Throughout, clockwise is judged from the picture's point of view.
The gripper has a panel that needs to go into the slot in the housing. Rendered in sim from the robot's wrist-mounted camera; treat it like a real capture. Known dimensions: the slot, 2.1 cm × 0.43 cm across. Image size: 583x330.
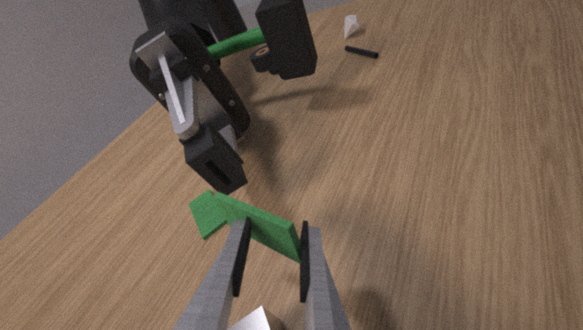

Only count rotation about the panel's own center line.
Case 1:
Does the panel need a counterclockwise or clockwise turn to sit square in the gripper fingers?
Clockwise
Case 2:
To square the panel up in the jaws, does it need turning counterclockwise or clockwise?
Clockwise
